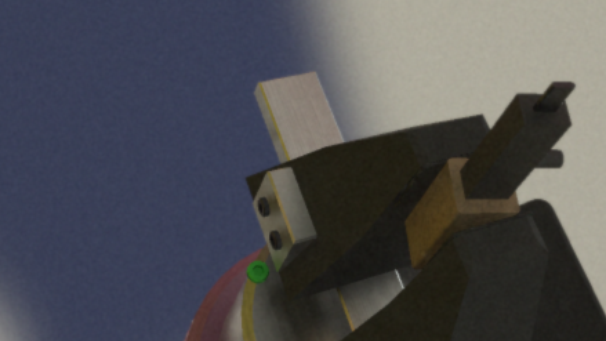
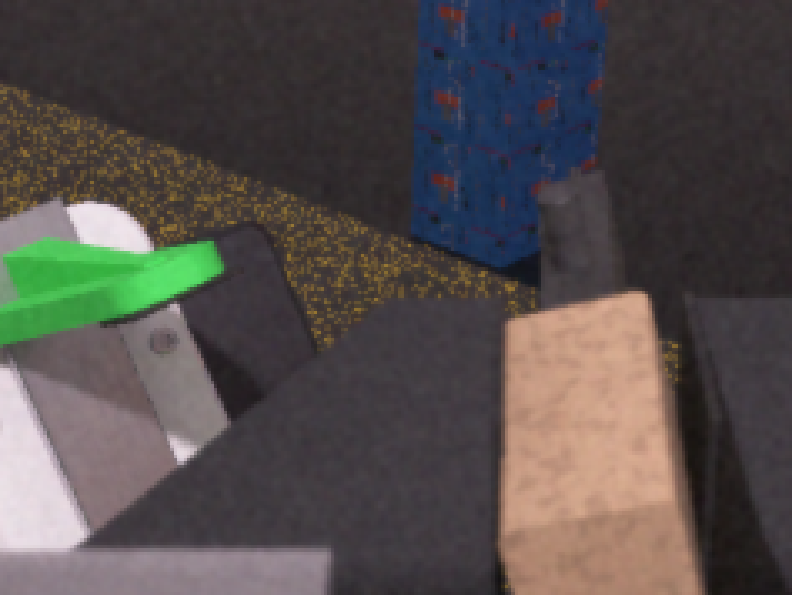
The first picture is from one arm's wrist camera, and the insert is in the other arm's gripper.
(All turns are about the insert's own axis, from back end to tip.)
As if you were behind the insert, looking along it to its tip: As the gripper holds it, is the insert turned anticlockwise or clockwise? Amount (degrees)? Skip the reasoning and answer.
14.6° anticlockwise
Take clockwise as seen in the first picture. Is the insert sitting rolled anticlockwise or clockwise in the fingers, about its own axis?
clockwise
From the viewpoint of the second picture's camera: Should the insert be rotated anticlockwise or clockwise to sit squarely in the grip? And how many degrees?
14.6° clockwise
